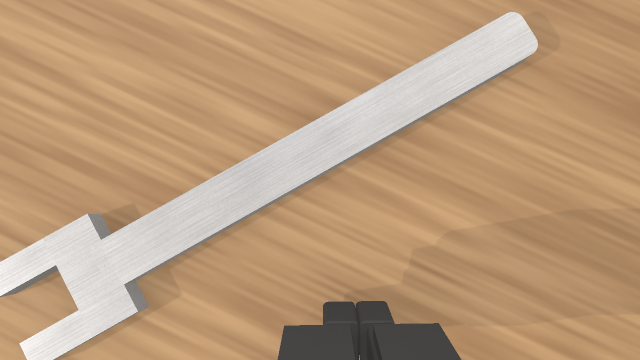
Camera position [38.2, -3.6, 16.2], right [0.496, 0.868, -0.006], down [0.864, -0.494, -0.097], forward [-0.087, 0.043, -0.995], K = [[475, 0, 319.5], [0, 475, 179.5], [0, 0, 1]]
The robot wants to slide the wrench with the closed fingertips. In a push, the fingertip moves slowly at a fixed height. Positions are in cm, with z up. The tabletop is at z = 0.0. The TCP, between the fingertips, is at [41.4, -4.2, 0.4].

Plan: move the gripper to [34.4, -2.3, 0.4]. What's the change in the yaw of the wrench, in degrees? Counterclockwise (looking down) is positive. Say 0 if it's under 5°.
20
